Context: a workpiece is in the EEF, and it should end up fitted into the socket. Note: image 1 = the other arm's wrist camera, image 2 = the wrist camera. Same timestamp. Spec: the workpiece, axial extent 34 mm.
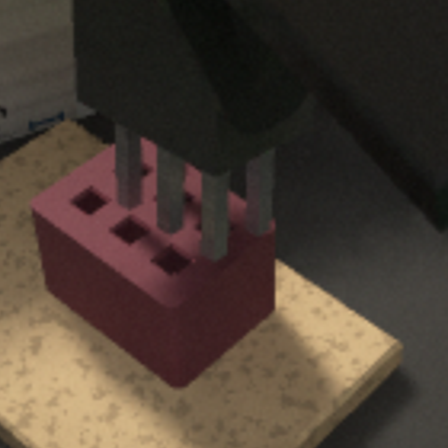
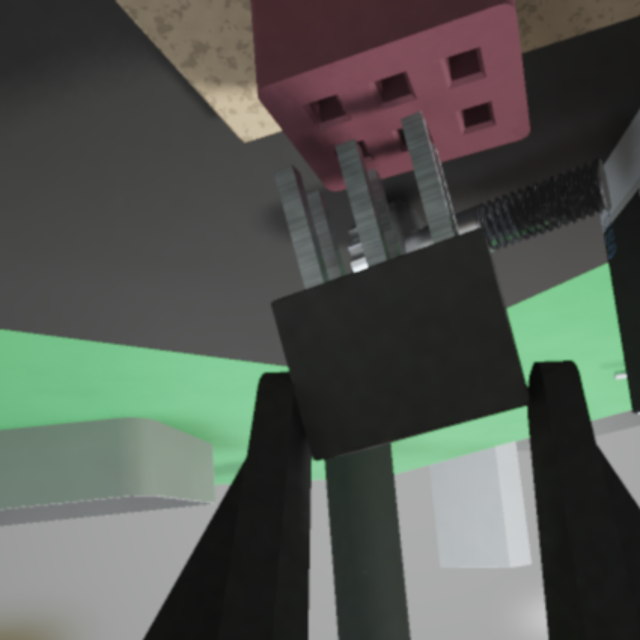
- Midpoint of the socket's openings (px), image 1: [152, 213]
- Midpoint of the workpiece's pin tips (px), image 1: [193, 216]
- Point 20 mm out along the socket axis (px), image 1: [141, 103]
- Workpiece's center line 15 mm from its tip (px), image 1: [194, 117]
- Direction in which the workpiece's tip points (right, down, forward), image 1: [-0.08, 0.85, 0.52]
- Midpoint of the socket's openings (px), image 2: [403, 115]
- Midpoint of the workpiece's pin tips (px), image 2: [359, 161]
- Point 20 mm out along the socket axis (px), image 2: [421, 275]
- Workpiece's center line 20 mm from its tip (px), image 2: [401, 319]
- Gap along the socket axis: 3.1 mm
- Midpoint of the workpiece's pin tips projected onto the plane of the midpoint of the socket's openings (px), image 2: [356, 139]
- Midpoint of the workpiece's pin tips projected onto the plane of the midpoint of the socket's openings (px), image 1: [194, 231]
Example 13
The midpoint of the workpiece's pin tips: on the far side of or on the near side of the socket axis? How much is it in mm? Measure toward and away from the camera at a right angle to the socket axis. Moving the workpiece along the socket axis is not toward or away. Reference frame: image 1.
4.0 mm to the near side
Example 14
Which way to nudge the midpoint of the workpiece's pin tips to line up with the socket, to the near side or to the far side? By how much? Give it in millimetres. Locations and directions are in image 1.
4.0 mm to the far side
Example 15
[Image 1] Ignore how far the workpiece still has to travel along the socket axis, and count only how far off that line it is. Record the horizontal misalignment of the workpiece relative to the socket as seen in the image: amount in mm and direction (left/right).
5.4 mm right
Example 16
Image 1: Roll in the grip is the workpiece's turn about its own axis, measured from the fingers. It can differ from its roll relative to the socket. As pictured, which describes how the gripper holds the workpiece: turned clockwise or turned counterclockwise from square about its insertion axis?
It's held turned counterclockwise from square.
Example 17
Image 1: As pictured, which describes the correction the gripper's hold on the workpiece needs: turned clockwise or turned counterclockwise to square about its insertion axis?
It needs to be turned clockwise.
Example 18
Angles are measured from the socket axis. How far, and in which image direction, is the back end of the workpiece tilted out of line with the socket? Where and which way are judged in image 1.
4° to the right
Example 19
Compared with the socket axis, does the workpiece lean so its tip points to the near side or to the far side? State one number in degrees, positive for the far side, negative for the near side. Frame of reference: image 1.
-12
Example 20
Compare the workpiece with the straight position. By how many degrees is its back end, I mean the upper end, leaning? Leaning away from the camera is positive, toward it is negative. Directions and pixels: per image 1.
+12°
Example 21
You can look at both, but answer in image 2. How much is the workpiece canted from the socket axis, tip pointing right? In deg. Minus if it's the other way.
-9
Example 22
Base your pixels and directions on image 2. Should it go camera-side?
Yes.
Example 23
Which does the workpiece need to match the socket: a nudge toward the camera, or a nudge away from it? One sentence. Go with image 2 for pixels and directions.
It needs a nudge toward the camera.
